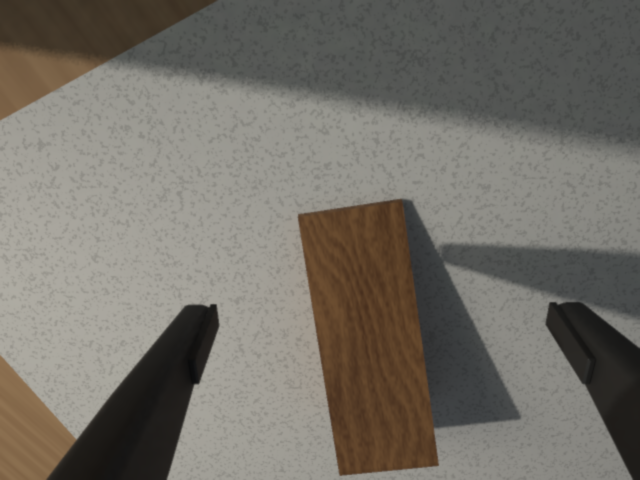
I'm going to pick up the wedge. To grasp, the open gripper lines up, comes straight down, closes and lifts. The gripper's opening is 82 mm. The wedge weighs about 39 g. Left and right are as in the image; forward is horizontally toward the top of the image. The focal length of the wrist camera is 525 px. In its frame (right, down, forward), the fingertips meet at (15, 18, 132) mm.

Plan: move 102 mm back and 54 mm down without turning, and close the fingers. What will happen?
The fingers miss it, and close on air.
